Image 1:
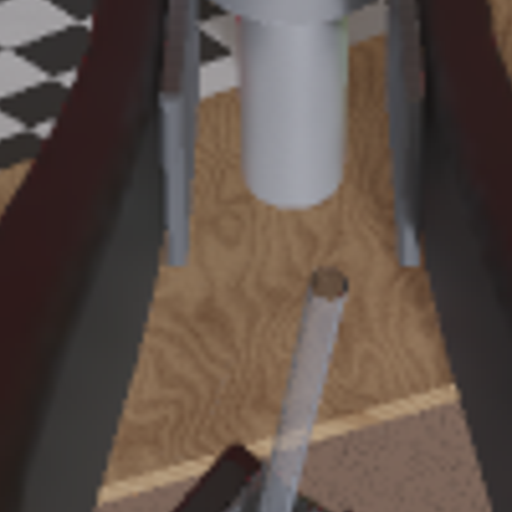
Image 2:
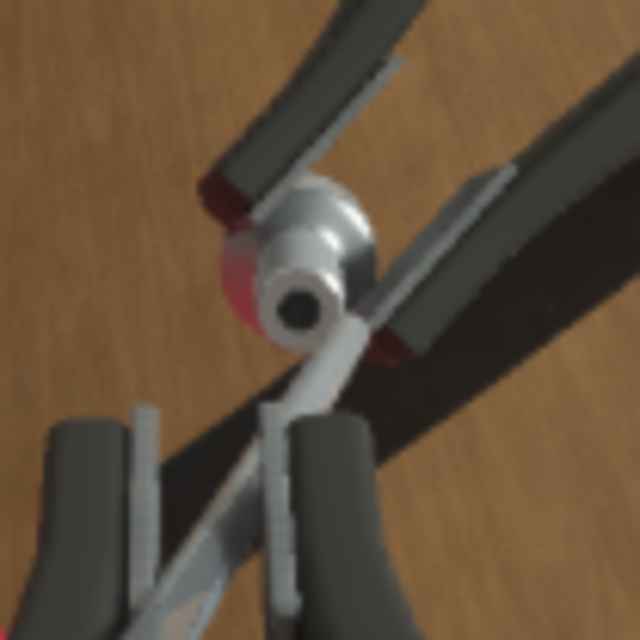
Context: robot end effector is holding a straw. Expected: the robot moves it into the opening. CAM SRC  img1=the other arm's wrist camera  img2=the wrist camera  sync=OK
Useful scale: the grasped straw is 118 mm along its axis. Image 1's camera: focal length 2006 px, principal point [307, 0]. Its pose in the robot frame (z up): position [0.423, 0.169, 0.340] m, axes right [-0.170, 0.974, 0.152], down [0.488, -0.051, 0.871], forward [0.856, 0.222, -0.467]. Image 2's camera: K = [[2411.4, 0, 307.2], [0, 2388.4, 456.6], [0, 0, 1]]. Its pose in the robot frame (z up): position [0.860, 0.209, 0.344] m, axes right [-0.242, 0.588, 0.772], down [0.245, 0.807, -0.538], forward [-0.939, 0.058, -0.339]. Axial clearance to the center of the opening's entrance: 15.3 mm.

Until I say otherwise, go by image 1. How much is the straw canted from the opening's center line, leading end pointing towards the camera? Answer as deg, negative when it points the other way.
5
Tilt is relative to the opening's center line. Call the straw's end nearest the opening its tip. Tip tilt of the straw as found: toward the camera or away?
As found, the tip is tilted 5° toward the camera.
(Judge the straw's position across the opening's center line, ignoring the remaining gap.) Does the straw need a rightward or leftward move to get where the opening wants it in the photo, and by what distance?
Leftward, 3.8 mm
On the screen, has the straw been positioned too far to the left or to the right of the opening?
It has been positioned too far to the right.
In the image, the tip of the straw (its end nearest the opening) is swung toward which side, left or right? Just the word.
right
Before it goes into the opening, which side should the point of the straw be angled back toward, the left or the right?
It should be angled back toward the left.
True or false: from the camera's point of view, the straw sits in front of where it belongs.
True
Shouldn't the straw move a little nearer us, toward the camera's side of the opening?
No
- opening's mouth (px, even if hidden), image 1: [292, 168]
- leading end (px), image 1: [328, 283]
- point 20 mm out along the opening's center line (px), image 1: [292, 278]
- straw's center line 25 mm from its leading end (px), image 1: [304, 384]
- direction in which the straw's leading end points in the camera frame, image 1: [0.10, -0.58, -0.81]
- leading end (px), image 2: [349, 333]
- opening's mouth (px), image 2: [299, 310]
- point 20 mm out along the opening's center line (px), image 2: [300, 342]
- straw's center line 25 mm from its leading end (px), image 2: [321, 379]
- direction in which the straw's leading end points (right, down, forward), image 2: [0.12, -0.22, 0.97]
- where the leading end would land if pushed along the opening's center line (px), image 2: [346, 309]
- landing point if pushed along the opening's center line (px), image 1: [330, 198]
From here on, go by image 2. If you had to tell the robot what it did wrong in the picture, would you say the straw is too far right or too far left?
I'd say it's too far right.
